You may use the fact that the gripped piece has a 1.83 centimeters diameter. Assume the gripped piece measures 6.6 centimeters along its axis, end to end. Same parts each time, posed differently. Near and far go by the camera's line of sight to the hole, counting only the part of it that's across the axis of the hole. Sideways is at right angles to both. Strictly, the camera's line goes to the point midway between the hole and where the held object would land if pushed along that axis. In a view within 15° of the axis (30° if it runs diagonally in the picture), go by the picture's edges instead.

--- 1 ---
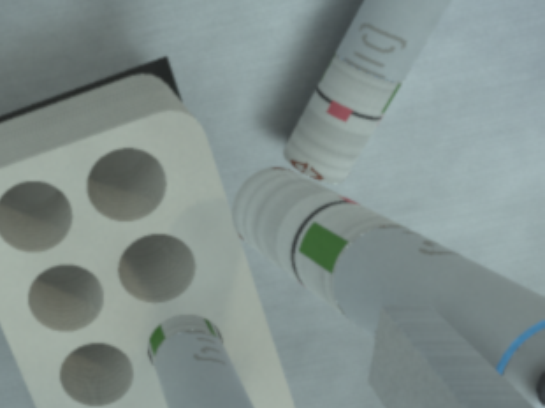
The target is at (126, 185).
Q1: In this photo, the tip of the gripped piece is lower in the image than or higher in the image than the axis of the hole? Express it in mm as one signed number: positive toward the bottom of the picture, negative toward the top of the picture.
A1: -4.3
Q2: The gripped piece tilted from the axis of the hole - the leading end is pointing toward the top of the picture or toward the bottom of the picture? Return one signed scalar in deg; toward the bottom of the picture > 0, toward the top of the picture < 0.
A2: 5
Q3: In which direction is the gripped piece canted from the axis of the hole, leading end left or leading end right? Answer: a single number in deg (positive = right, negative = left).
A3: -11
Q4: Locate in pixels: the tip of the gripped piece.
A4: (270, 207)
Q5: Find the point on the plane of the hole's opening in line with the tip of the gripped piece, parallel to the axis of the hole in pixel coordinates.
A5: (238, 169)

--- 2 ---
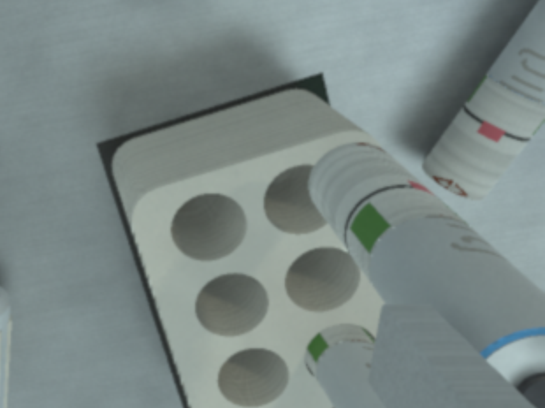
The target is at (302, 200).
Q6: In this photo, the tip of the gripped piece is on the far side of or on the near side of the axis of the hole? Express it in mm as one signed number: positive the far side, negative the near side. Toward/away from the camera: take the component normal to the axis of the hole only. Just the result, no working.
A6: -13.1
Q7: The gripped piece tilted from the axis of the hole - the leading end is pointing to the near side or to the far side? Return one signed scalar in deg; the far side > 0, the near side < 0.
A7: 5
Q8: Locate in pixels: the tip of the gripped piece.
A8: (353, 182)
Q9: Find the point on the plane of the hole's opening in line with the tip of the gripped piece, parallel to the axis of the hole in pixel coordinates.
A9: (302, 137)
